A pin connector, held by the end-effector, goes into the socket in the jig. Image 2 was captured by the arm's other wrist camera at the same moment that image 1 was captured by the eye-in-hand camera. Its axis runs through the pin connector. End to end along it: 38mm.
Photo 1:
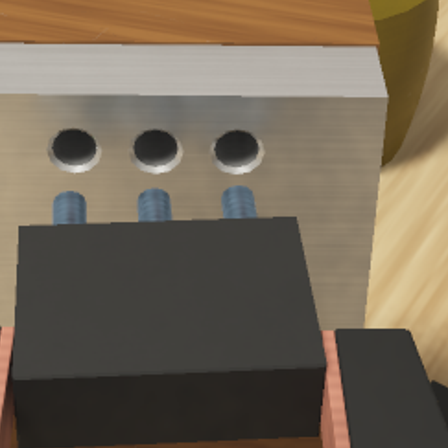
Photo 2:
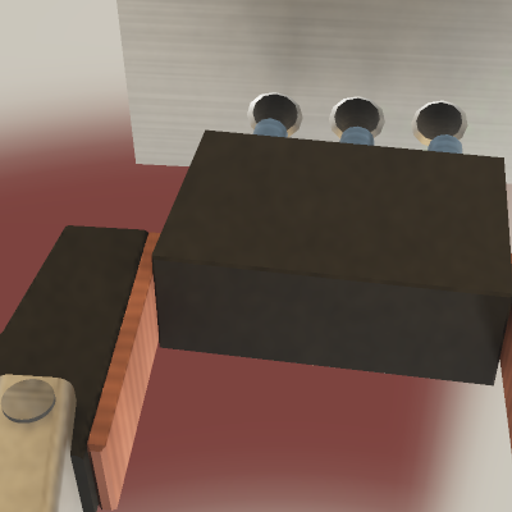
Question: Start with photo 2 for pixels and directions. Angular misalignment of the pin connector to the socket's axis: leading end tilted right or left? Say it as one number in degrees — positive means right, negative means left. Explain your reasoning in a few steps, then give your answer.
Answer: Leading end at [357, 141]
30 mm back along its center line: [334, 277]
If it were straight, that would be at [351, 291]
The difference has a component of 18.1 px left
At about 8.89 px/mm, that's 18.1 / 8.89 = 2.0 mm
Its tail end leans asin(2.0 / 30) = 4° that way, so its leading end points right
=> 4
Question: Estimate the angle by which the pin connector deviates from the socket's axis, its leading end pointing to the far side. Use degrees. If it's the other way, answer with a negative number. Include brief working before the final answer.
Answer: Leading end at [357, 141]
30 mm back along its center line: [334, 277]
If it were straight, that would be at [351, 291]
The difference has a component of 12.9 px to the near side
At about 6.51 px/mm, that's 12.9 / 6.51 = 2.0 mm
Its tail end leans asin(2.0 / 30) = 4° that way, so its leading end points to the far side
=> 4
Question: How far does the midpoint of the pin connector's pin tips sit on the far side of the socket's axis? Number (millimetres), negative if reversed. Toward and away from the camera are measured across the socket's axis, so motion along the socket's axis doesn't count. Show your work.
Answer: Photo 2: leading end at [357, 141], socket at [356, 120]
Photo 1: leading end at [153, 200], socket at [155, 151]
Let g be the gap along the axis, d the offset away from photo 2's camera, and s the offset to the right in photo 2
s ≈ 0.2 mm
In photo 2 it looks 2.9 mm out along the axis: 0.54 g + 0.84 d = 2.9
In photo 1 it looks 7.1 mm out along the axis: 0.58 g - 0.82 d + 0.04 s = 7.1
Solving: g = 9.0 mm, d = -2.3 mm
=> -2.3
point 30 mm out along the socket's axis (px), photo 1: [151, 286]
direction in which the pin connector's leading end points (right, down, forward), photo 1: [-0.07, -0.56, 0.83]
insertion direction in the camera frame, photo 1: [0.00, -0.51, 0.86]
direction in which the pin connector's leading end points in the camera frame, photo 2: [0.13, -0.60, 0.79]
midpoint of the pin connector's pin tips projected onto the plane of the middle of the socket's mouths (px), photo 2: [358, 106]
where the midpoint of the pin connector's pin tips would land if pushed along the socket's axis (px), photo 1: [154, 164]
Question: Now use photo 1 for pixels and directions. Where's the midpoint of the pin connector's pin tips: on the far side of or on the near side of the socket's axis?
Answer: far side
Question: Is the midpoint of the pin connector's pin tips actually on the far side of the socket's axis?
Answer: yes
